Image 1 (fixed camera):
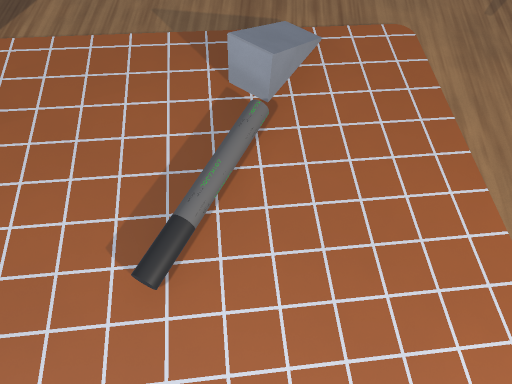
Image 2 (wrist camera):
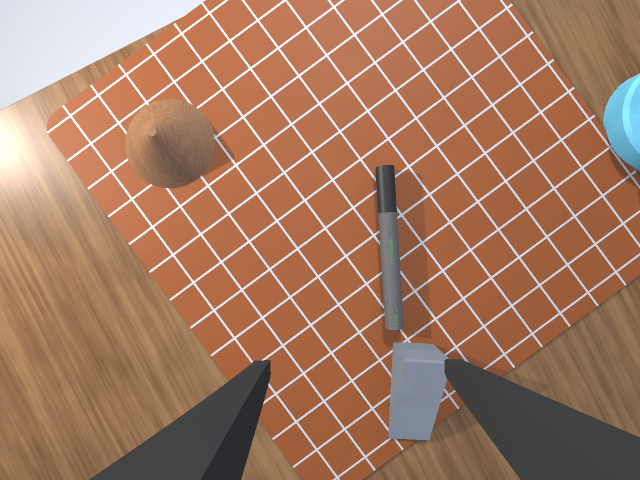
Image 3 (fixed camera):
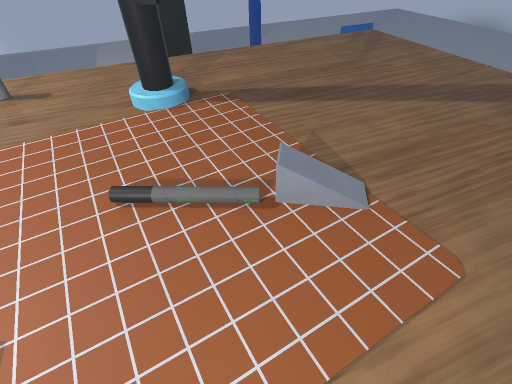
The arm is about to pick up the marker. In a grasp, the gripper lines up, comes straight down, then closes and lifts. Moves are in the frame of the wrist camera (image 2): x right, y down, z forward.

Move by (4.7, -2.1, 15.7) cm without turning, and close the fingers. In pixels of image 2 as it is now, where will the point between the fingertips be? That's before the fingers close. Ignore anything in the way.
(392, 273)

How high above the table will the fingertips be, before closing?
1.5 cm

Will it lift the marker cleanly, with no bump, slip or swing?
No

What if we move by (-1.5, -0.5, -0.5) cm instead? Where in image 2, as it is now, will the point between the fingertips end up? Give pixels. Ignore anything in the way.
(319, 357)

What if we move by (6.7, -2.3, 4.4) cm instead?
(478, 291)

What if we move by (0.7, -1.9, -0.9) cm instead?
(379, 323)

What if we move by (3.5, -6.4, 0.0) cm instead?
(448, 200)

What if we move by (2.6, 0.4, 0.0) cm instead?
(425, 377)

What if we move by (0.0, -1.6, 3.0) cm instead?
(350, 310)

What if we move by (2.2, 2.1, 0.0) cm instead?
(415, 421)

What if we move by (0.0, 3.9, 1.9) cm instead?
(352, 439)
